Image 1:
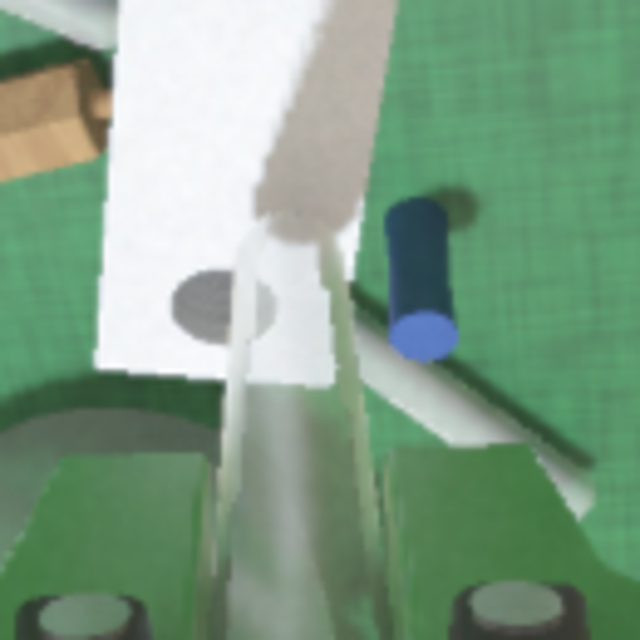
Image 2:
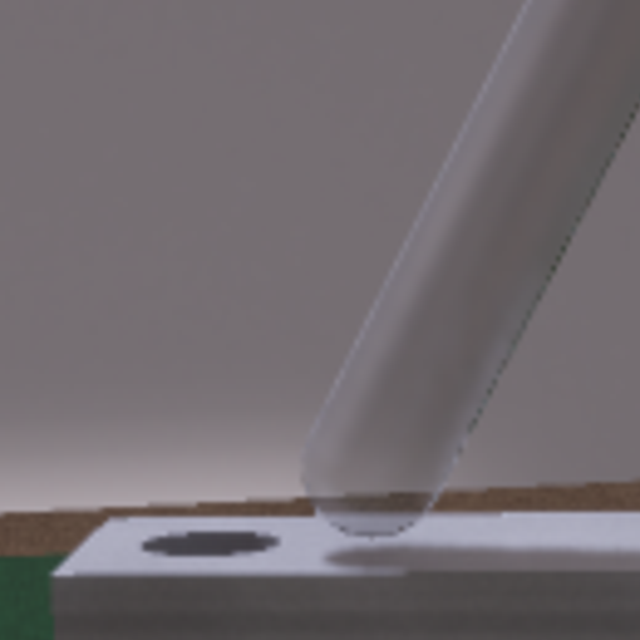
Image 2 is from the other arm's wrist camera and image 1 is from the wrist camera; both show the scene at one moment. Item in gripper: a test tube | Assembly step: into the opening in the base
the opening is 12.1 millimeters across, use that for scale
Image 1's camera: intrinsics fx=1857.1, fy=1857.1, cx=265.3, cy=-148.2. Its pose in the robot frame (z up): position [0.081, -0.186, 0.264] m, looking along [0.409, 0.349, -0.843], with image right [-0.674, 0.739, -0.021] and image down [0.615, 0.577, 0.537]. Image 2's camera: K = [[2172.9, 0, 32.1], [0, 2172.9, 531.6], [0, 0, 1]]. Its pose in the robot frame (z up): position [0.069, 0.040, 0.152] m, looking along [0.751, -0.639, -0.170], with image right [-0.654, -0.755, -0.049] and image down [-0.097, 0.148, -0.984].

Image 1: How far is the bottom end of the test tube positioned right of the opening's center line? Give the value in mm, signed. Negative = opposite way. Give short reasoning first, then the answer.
Leading end at (289, 250), opening at (223, 307)
Gap along the axis ≈ 2.3 mm
Pushed straight in, it lands at (289, 235)
Its miss has a component of 63.6 px right
Scale that way ≈ 9.26 px/mm
Offset = 63.6 / 9.26 = 6.9 mm
Final answer: 6.9
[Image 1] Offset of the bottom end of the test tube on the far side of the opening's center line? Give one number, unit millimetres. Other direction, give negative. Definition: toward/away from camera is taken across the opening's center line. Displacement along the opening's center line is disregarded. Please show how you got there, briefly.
Image 1: leading end at (289, 250), opening at (223, 307)
Image 2: leading end at (341, 528), opening at (210, 543)
Let g be the gap along the axis, d the offset away from image 1's camera, and s the offset to the right in image 1
s ≈ 6.9 mm
In image 1 it looks -6.2 mm out along the axis: 0.72 g + 0.69 d - 0.02 s = -6.2
In image 2 it looks 10.6 mm across the axis (right is positive): -1.0 d - 0.07 s = 10.6
Solving: g = 2.2 mm, d = -11.1 mm
Final answer: -11.1
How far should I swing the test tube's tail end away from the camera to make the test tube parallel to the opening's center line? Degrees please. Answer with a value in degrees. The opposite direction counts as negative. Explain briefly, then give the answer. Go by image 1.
If it were straight, the test tube would be seen about 45° from end-on
It's seen about 17° from end-on
Its tail end leans 45 - 17 = 28° toward the camera, so its leading end points away from the camera
Final answer: 28
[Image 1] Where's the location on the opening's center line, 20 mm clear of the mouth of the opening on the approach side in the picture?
(215, 455)
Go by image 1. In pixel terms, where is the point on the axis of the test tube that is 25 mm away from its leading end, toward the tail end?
(292, 331)
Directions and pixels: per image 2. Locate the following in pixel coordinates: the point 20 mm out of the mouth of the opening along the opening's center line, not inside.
(202, 308)
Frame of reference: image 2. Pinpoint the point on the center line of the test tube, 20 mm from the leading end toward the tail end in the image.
(454, 306)
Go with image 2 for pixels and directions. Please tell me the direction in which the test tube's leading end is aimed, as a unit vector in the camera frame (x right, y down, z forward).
[-0.42, 0.88, 0.22]
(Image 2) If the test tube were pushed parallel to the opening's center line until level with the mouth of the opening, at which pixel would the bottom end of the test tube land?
(341, 555)
